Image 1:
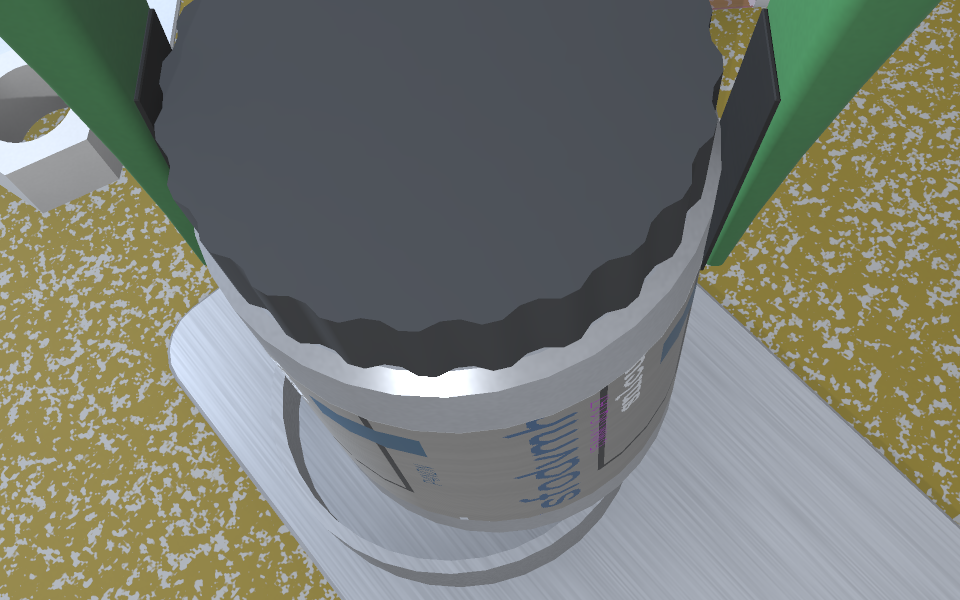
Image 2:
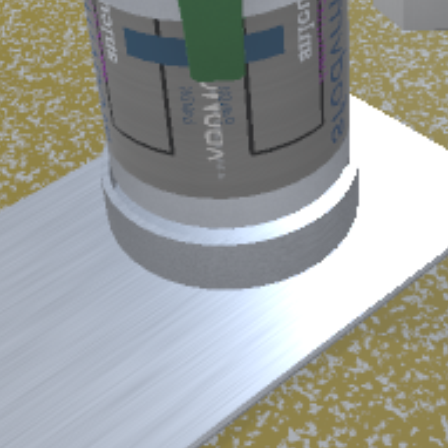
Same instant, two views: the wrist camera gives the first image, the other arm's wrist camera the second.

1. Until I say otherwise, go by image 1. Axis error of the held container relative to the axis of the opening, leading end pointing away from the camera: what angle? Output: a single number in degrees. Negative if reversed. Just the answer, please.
0
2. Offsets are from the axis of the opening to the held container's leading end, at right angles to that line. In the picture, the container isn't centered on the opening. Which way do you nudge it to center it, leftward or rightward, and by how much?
Leftward, 8.9 mm
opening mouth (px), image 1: (453, 383)
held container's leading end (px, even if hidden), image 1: (498, 361)
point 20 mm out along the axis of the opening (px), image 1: (438, 343)
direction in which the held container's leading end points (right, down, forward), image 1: [0.10, 0.41, 0.91]
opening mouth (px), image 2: (228, 152)
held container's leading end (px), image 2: (229, 149)
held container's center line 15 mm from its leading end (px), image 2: (225, 101)
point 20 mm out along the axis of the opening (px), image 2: (222, 91)
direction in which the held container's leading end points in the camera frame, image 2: [0.09, 0.86, 0.50]
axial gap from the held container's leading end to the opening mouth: 8.3 mm
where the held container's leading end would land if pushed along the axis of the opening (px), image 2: (231, 174)
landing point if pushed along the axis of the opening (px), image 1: (502, 377)
